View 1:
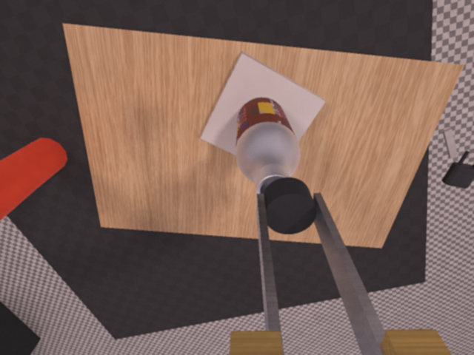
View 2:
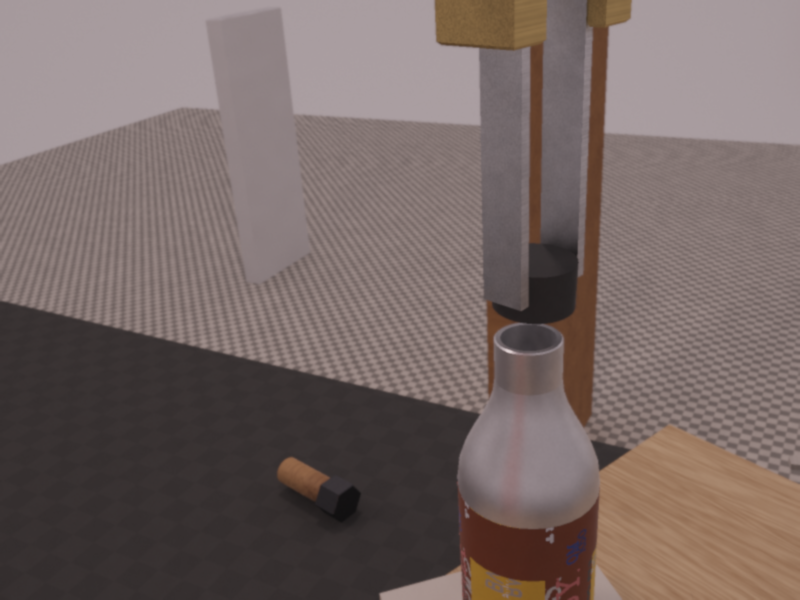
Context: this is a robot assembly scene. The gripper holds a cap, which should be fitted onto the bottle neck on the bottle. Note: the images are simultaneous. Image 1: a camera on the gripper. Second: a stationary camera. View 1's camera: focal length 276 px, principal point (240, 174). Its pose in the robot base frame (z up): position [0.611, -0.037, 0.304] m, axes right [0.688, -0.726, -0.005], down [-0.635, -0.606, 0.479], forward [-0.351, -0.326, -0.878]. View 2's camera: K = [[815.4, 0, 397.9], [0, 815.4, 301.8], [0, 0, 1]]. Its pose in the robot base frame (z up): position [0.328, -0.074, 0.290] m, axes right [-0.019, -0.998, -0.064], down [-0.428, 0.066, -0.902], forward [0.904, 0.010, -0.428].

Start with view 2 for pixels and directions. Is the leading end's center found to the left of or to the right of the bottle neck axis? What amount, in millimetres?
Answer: 1.5 mm right

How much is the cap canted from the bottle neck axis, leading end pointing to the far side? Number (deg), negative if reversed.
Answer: 1

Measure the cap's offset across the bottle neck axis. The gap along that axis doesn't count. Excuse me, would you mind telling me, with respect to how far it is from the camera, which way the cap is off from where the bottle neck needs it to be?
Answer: Too far from the camera

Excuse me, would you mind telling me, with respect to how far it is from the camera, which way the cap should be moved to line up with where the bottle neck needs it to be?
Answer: Nearer the camera

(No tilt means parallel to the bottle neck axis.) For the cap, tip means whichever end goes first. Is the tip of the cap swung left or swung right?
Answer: It's swung left.
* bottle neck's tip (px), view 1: (275, 191)
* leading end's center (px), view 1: (286, 197)
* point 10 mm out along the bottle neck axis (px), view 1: (276, 200)
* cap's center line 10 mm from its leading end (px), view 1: (288, 207)
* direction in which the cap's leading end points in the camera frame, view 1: [0.00, -0.51, 0.86]
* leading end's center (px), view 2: (533, 305)
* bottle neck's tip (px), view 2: (528, 337)
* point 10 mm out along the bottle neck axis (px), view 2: (528, 309)
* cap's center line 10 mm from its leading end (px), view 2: (534, 277)
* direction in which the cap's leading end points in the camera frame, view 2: [0.03, 0.89, 0.45]
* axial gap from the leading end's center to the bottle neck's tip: 9.0 mm
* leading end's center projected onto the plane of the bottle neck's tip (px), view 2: (533, 329)
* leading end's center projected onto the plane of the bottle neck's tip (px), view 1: (283, 188)

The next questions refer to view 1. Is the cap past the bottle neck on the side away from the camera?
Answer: No
